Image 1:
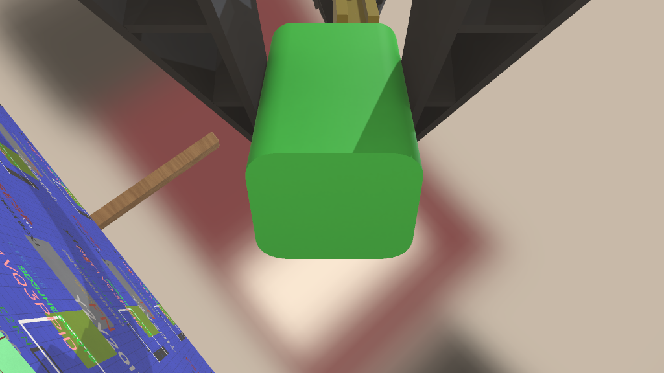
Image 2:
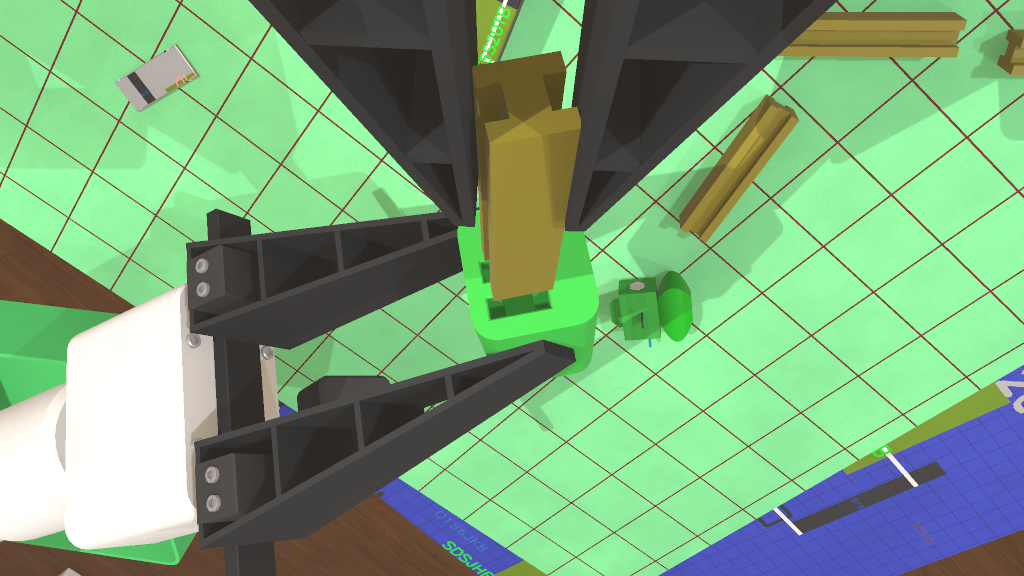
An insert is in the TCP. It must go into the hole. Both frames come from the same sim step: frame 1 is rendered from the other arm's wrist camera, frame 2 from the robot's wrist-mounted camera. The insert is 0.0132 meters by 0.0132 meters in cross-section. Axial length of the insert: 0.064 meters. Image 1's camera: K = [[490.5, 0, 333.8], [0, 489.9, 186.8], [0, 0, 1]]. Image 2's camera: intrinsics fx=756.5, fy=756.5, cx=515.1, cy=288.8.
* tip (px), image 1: [356, 36]
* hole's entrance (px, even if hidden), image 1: [348, 63]
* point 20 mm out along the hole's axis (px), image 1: [347, 31]
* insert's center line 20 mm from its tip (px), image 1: [353, 14]
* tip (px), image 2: [516, 267]
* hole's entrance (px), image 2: [515, 284]
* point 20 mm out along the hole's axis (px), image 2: [509, 254]
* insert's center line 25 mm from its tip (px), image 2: [519, 217]
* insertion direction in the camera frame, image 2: [0.07, 0.32, 0.95]
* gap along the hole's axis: 0.0188 m
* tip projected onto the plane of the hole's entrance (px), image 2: [521, 294]
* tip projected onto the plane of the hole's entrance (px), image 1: [358, 66]

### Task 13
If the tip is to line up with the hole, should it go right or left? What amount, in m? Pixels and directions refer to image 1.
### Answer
0.0028 m left

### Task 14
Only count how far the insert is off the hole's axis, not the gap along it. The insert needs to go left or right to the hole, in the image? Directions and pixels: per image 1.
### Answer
Left

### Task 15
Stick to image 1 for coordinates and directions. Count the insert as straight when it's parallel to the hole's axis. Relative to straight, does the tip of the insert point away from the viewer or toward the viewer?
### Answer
toward

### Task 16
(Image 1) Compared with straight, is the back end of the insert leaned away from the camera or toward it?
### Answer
Away from the camera

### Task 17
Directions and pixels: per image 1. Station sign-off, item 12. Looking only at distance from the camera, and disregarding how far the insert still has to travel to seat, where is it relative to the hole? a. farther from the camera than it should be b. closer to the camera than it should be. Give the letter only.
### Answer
a

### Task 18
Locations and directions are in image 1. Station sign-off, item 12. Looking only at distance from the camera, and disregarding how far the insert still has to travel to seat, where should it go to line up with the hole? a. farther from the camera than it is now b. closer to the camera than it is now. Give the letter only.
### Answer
b

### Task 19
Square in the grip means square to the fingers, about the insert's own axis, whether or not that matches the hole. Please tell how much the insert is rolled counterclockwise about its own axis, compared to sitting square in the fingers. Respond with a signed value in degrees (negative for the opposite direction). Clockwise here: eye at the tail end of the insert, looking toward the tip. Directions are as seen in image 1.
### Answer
15

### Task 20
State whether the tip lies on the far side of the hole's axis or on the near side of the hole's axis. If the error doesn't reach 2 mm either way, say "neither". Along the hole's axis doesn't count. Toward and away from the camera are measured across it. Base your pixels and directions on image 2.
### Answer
near side

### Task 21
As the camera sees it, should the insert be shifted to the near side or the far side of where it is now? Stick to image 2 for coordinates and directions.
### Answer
the far side
